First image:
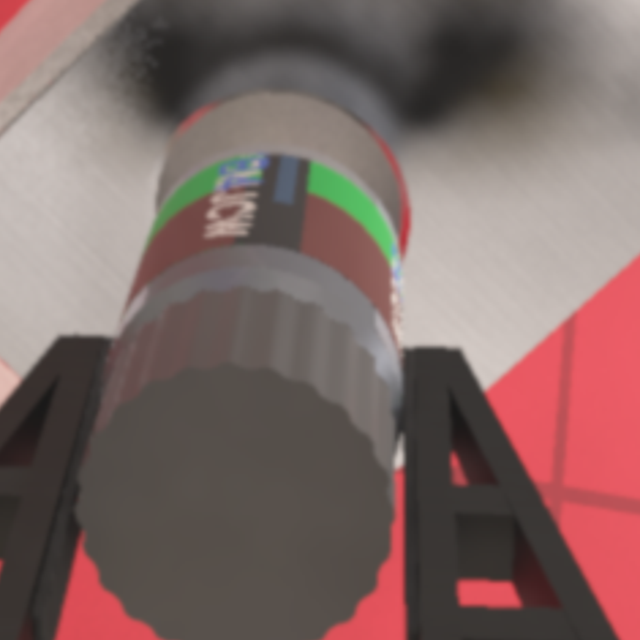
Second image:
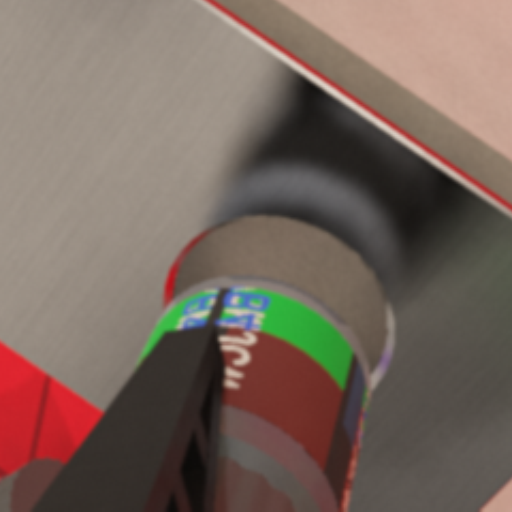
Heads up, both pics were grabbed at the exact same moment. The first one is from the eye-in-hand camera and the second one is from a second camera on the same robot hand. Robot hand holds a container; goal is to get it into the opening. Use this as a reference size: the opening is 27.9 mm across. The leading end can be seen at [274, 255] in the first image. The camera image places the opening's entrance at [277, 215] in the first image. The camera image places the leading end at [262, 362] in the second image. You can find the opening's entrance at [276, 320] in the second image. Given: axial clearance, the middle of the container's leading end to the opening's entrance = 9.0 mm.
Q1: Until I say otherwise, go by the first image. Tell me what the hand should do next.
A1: It's lined up and straight, so slide it straight in.

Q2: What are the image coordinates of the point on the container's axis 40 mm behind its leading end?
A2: [237, 495]

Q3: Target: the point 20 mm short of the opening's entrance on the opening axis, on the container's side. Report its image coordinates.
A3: [262, 307]

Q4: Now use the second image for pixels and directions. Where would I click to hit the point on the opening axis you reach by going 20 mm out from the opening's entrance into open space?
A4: [240, 426]

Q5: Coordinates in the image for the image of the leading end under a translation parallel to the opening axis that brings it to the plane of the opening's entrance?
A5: [277, 317]

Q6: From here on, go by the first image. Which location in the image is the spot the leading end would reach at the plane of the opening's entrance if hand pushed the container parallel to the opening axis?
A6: [280, 217]
